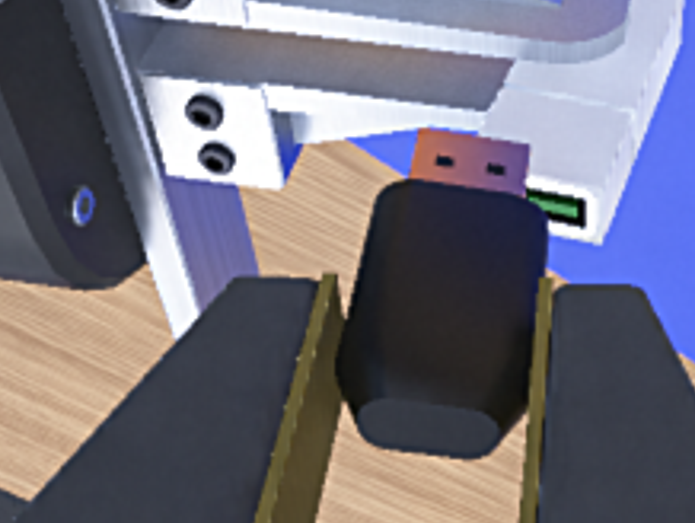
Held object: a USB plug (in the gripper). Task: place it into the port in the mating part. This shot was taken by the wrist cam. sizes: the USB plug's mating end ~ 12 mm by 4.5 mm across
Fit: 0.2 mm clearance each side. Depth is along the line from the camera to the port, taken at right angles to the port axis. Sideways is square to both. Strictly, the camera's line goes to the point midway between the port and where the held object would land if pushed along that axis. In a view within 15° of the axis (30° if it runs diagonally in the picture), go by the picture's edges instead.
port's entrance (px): [533, 202]
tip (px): [473, 151]
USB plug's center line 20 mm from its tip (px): [453, 272]
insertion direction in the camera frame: [0.26, -0.71, 0.65]
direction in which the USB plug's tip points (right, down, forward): [0.01, -0.67, 0.75]
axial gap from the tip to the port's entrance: 1.7 mm
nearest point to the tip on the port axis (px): [528, 212]
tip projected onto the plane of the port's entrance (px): [478, 140]
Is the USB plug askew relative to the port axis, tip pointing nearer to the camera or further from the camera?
further
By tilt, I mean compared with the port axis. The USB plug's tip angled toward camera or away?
away
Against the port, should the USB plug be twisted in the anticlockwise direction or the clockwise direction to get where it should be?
anticlockwise
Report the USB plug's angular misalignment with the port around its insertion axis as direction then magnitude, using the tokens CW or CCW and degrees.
CW 8
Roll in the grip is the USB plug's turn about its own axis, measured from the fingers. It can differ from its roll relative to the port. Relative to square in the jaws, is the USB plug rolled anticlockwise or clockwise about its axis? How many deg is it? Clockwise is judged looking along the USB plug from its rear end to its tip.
9° clockwise
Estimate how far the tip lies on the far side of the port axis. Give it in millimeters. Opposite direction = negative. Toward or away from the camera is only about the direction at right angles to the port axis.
-4.9
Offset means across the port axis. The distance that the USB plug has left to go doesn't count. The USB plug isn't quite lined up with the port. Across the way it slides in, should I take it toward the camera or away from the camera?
away
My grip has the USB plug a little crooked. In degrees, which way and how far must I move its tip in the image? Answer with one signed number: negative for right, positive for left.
-11°
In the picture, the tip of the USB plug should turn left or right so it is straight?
right
